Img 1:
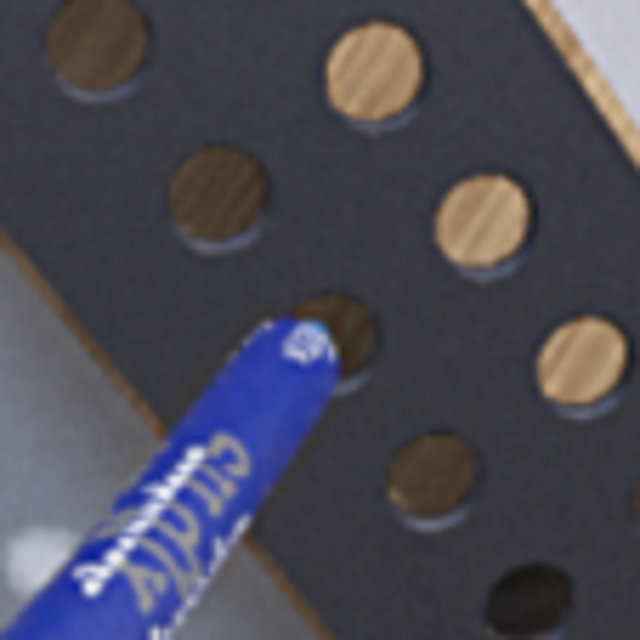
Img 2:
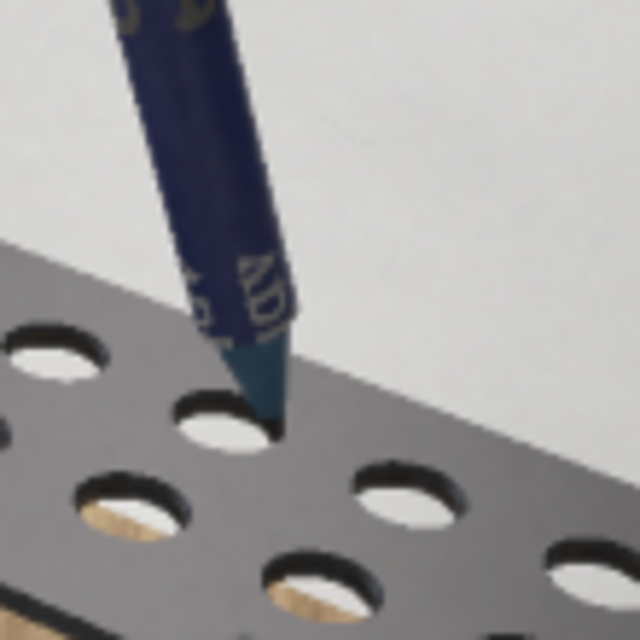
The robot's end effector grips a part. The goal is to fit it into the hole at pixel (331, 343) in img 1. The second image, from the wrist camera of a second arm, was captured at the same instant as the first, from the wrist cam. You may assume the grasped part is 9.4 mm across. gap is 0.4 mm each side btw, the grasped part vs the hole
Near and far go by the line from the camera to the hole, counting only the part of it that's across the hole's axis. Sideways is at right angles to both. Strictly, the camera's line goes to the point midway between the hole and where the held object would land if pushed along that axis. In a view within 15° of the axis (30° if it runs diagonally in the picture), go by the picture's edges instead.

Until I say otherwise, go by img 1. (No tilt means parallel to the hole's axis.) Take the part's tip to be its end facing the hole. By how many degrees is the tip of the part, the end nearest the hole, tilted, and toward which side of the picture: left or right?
18° to the right

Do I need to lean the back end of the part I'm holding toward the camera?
No.

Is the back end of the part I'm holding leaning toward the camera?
Yes.

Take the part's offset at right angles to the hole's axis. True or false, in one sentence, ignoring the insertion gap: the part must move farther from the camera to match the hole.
True, it must move farther from the camera.
